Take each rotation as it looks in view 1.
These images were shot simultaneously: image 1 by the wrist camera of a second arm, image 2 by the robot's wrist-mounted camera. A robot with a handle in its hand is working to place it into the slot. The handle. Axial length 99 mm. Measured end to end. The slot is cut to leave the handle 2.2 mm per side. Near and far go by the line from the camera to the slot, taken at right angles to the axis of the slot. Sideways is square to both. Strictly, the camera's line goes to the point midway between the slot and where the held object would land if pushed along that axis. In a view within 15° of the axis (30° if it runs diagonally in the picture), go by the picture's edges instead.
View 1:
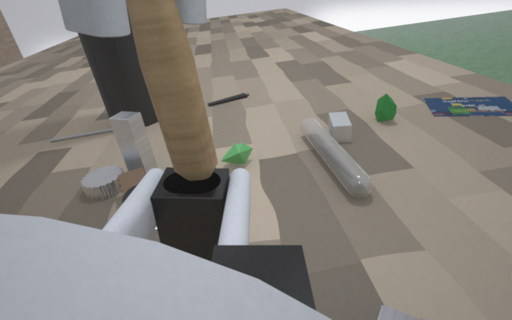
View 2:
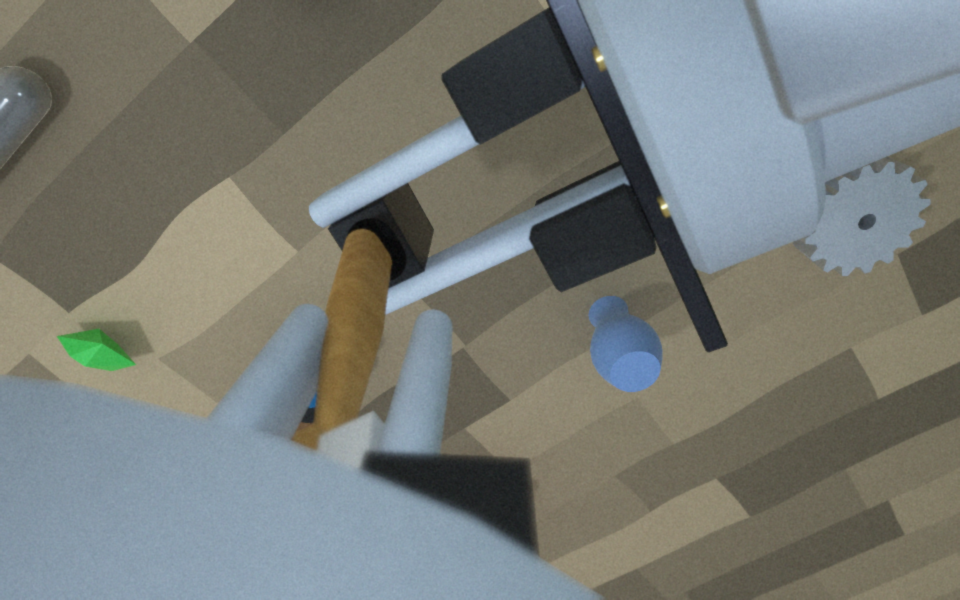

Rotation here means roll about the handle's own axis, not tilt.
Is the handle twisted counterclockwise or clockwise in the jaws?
counterclockwise
